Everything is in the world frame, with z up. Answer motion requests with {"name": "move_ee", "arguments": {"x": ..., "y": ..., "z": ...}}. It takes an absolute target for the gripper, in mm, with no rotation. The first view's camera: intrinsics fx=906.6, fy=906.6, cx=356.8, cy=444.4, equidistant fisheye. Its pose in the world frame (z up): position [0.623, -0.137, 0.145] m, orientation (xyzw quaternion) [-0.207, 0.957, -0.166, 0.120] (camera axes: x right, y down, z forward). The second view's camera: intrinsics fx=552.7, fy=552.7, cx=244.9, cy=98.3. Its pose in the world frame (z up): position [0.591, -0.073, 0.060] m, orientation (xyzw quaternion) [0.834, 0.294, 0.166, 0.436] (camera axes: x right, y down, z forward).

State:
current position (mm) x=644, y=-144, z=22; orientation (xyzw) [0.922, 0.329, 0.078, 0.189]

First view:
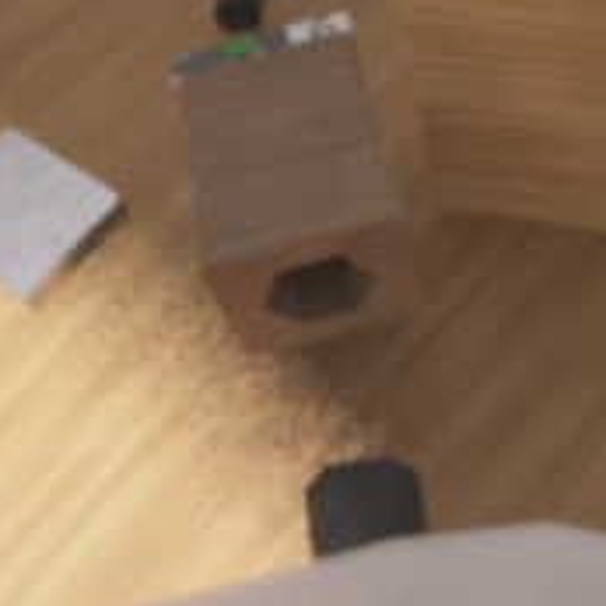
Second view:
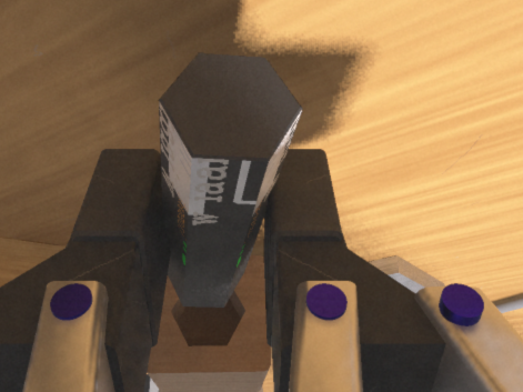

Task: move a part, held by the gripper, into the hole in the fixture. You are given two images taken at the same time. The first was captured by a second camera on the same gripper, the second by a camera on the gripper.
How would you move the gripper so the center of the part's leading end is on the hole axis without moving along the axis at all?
{"name": "move_ee", "arguments": {"x": 644, "y": -144, "z": 22}}
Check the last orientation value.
[0.922, 0.329, 0.078, 0.189]
